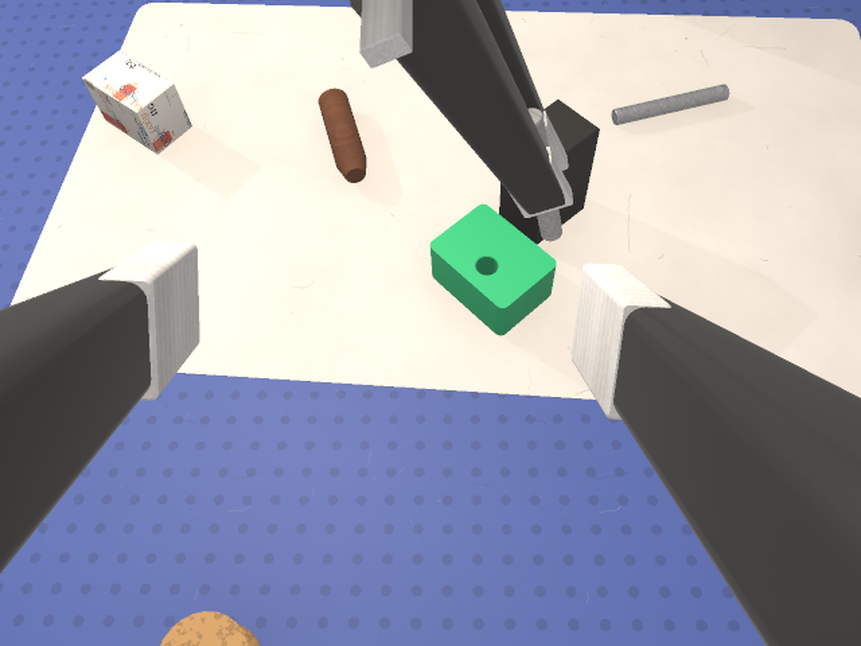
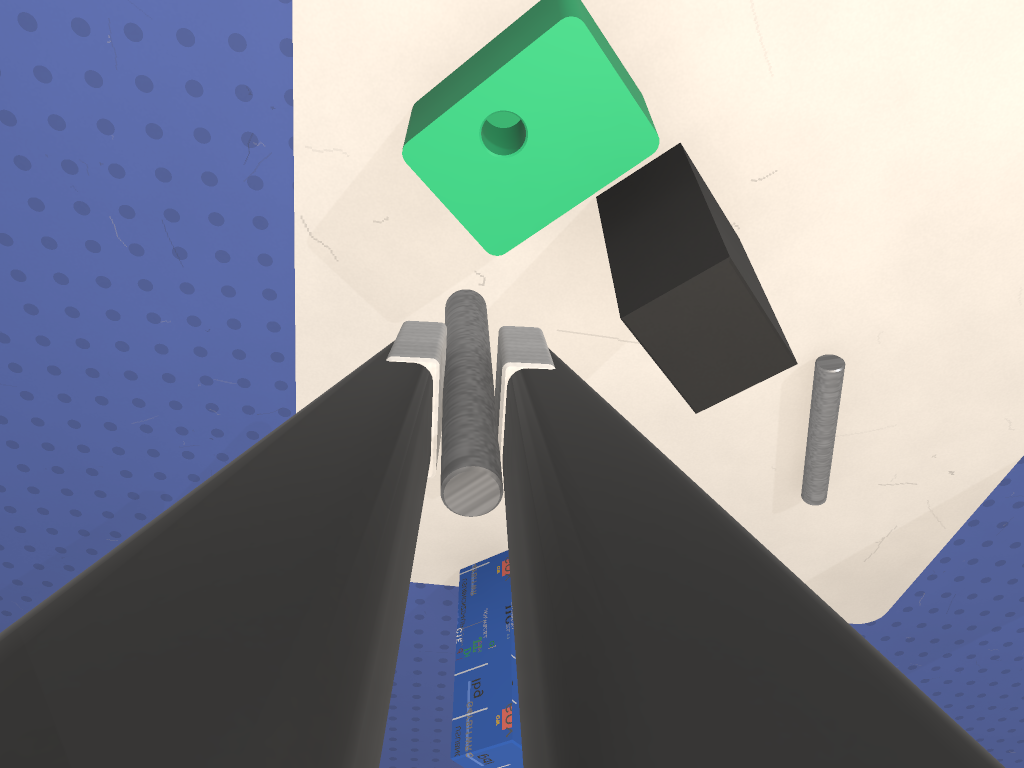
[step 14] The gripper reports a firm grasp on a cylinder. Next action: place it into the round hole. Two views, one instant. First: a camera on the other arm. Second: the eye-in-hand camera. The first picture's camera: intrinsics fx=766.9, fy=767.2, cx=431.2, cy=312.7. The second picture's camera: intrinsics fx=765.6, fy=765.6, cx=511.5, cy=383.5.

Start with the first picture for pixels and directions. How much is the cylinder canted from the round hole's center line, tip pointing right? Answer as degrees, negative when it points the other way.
11.8
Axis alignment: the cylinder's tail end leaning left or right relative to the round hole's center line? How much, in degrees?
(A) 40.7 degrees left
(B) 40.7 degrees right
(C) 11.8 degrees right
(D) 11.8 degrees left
D
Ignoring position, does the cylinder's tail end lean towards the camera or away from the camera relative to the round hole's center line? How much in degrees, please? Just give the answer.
0.7 degrees away
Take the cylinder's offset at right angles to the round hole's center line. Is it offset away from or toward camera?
Toward
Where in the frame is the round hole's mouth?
[487, 265]
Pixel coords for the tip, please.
[551, 233]
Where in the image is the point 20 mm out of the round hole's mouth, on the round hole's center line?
[488, 238]
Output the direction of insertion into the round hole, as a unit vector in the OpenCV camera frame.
[0.04, 0.51, 0.86]
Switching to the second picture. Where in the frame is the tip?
[465, 307]
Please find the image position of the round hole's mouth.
[503, 134]
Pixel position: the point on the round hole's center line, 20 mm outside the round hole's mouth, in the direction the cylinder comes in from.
[503, 174]
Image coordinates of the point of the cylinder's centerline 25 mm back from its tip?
[467, 362]
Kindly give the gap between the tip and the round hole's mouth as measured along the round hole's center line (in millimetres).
31.0
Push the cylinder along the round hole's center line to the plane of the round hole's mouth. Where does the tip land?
[470, 234]
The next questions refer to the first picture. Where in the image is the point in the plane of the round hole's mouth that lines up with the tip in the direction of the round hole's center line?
[545, 275]
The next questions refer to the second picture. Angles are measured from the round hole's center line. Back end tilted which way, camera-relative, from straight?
Toward the camera.
